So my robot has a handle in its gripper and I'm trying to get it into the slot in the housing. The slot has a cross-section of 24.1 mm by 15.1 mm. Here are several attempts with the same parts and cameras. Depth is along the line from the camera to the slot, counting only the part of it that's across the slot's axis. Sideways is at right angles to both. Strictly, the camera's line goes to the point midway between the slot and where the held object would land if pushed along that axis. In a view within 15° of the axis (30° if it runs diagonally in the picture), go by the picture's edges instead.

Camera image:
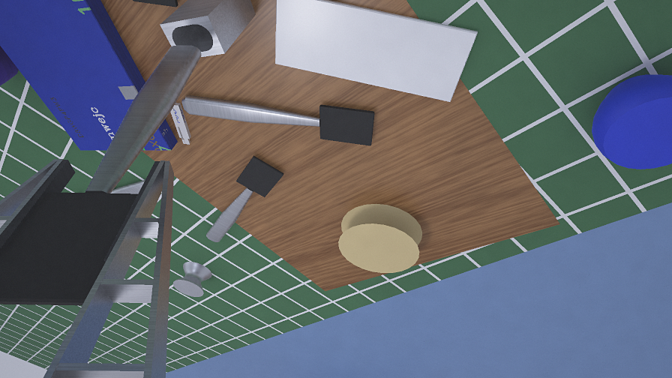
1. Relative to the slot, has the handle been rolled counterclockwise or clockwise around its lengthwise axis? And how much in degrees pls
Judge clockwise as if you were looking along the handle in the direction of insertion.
15° clockwise

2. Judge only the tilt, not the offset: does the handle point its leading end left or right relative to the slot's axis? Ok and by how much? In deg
5° left

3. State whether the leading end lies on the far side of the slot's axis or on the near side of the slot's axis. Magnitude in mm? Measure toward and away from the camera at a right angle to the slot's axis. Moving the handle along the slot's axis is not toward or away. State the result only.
1.9 mm to the near side

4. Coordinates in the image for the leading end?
(187, 49)

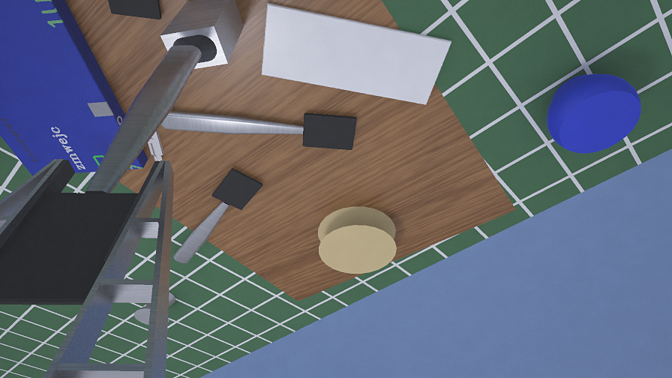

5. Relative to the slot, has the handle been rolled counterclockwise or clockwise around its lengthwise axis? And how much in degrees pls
10° clockwise

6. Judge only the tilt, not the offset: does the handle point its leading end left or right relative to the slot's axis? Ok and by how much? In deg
0°

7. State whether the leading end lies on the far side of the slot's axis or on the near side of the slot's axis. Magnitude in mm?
2.7 mm to the near side

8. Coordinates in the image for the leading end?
(187, 49)
